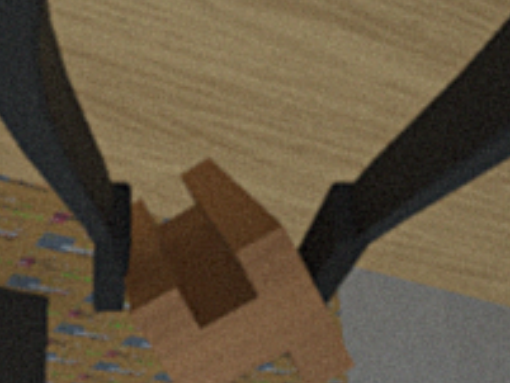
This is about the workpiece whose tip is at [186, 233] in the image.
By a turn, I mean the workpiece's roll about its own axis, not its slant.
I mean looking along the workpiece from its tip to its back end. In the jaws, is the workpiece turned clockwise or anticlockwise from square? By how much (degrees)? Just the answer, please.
31 degrees clockwise
